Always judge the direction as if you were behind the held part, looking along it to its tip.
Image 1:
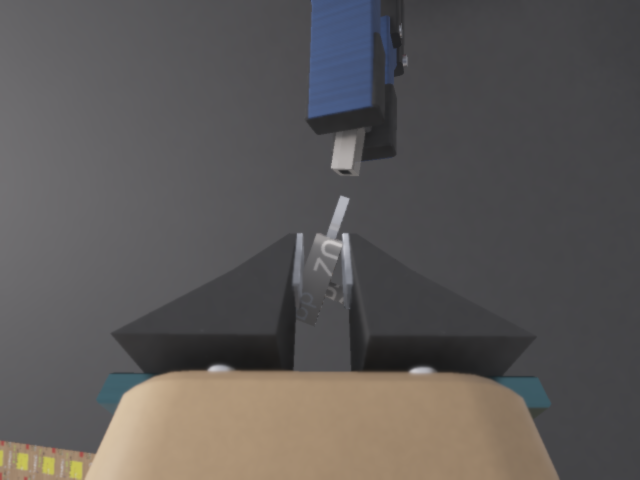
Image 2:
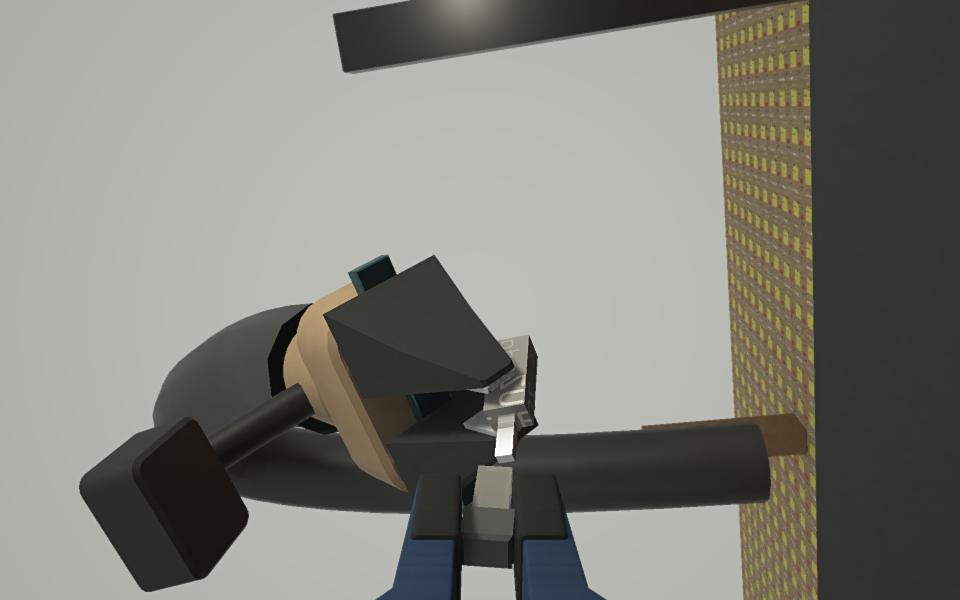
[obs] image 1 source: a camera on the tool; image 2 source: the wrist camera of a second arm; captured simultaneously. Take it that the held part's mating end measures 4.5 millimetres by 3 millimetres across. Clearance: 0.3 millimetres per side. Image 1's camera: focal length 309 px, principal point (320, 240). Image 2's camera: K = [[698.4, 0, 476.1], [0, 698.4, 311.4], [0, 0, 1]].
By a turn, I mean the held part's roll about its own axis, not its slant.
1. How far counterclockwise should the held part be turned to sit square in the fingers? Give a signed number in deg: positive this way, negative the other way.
-6
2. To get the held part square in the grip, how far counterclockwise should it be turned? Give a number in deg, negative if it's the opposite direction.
-6
